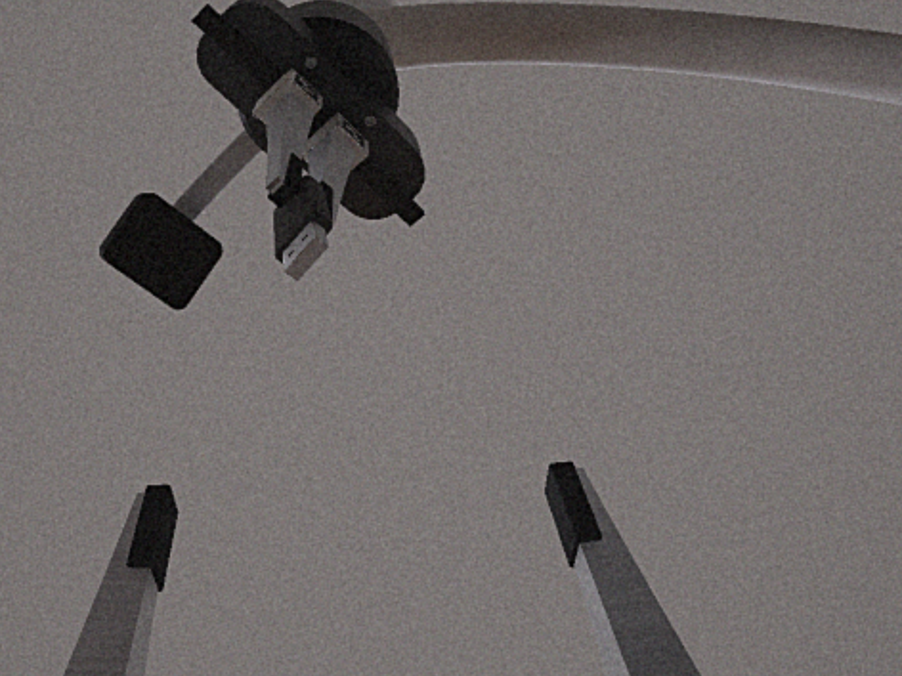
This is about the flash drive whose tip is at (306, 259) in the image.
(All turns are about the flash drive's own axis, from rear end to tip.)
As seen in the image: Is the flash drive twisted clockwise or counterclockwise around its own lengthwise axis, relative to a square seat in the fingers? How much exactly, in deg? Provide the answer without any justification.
4° counterclockwise

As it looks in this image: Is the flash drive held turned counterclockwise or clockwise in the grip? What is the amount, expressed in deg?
4° counterclockwise
